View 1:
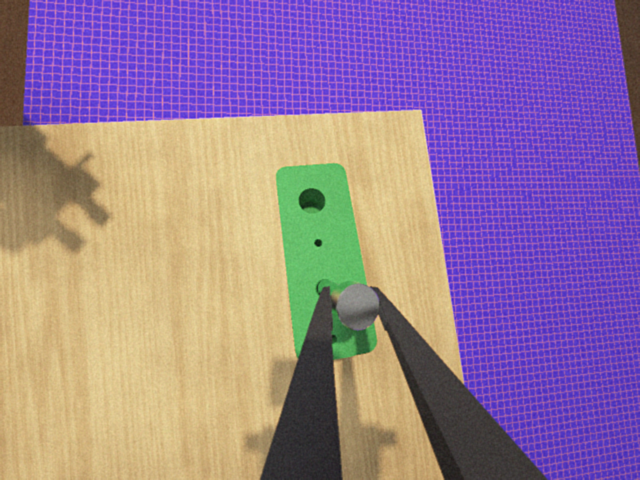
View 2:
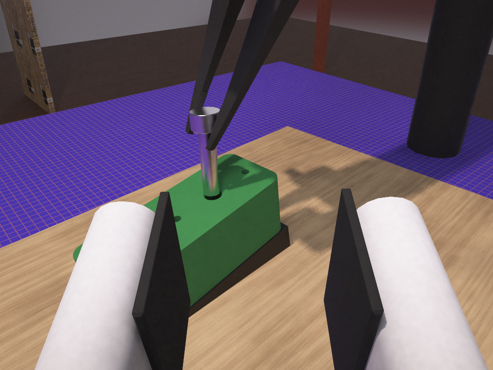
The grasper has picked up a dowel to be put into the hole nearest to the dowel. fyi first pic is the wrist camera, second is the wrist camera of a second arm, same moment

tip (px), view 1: [326, 287]
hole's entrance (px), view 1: [325, 288]
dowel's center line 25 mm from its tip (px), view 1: [336, 293]
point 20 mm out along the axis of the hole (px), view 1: [329, 288]
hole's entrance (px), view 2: [212, 193]
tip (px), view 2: [211, 192]
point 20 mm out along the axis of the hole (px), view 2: [208, 171]
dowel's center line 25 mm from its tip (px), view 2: [208, 160]
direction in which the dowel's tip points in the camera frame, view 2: [0.04, 0.90, 0.43]
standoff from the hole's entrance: 1.4 mm
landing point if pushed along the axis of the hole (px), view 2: [211, 194]
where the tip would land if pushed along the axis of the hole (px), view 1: [325, 288]
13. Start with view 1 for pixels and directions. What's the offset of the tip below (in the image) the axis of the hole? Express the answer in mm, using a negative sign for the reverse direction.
-0.6
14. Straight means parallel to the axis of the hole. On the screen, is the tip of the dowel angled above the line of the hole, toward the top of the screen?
Yes
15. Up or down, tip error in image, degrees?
Up 9.6°
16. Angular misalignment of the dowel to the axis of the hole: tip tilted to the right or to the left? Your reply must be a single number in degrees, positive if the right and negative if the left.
-6.8
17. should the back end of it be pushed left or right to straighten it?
left
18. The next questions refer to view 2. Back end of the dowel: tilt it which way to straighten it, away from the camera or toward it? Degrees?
Toward the camera, 10.5°
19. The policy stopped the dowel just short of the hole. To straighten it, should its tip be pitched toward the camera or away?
Its tip should be pitched away from the camera.
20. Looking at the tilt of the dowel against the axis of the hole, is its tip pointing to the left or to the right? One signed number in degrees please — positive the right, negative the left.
-5.3
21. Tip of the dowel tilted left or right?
Left
